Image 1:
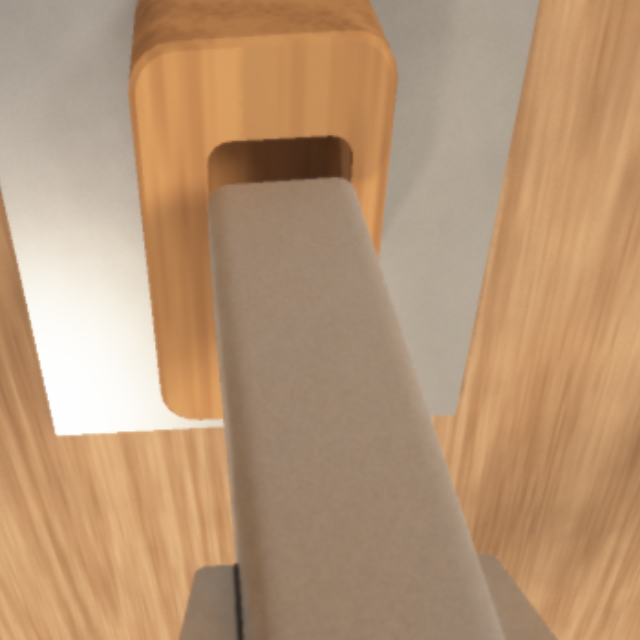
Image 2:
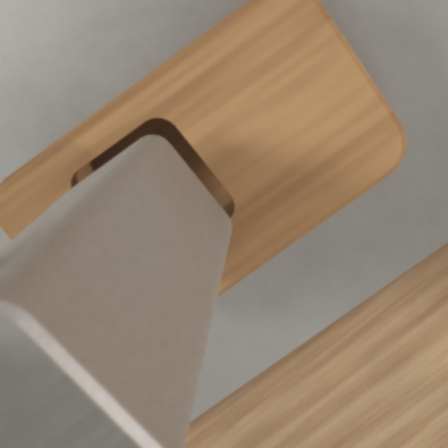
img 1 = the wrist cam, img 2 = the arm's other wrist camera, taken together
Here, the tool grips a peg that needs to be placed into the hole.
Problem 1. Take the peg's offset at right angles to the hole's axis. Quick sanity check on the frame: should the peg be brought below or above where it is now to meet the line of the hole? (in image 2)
Above
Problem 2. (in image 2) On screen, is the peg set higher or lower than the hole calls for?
lower
